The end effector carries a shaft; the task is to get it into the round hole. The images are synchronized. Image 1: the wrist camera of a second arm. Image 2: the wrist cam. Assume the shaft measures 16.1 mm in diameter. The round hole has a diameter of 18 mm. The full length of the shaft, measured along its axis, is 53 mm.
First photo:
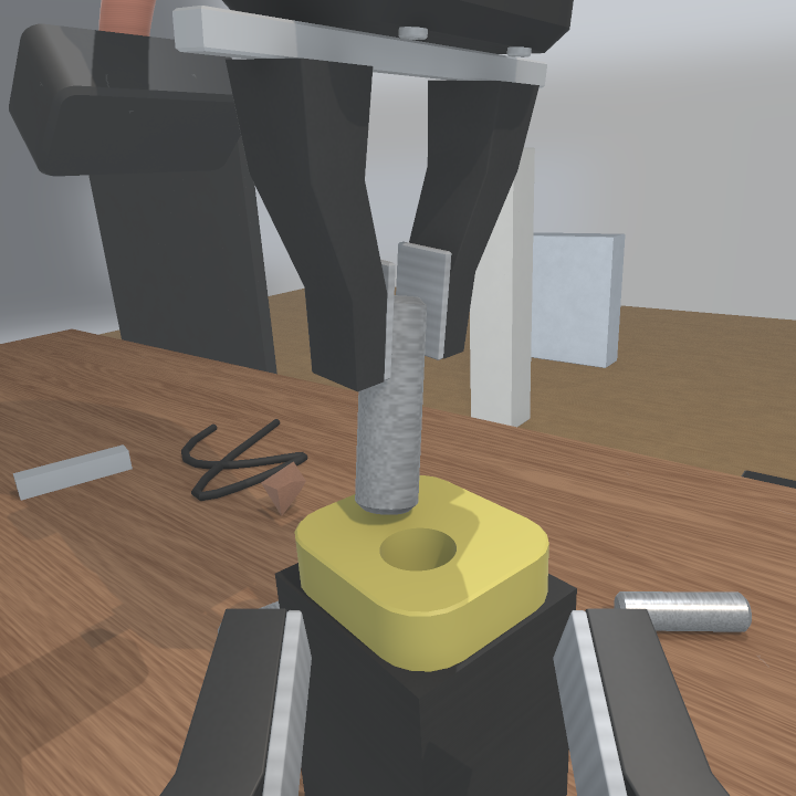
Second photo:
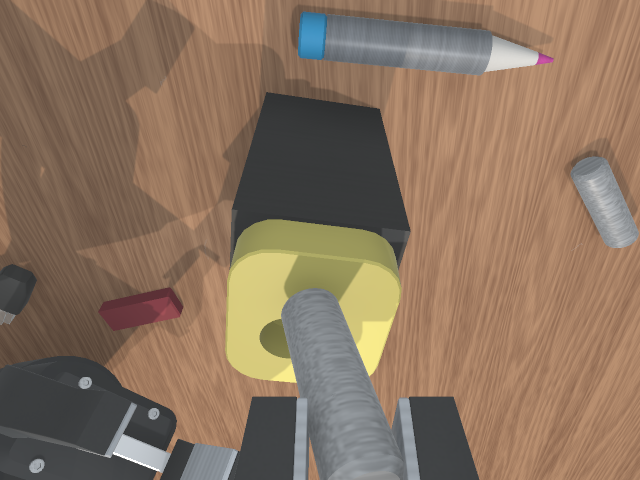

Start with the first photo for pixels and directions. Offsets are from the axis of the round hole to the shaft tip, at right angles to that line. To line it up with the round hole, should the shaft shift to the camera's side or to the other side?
the camera's side
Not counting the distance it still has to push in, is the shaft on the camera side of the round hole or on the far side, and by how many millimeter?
On the far side, 15.4 mm.
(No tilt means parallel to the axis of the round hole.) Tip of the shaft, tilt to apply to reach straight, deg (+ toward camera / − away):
-13°
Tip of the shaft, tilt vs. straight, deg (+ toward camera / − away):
13°
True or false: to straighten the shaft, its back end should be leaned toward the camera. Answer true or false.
true
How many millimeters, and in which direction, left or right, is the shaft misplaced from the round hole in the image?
7.1 mm, left
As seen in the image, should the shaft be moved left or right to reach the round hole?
Right
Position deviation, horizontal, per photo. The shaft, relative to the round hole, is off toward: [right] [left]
Left
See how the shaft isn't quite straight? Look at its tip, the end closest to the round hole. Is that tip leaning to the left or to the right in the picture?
Left
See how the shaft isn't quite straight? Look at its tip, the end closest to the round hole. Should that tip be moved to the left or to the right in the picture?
Right
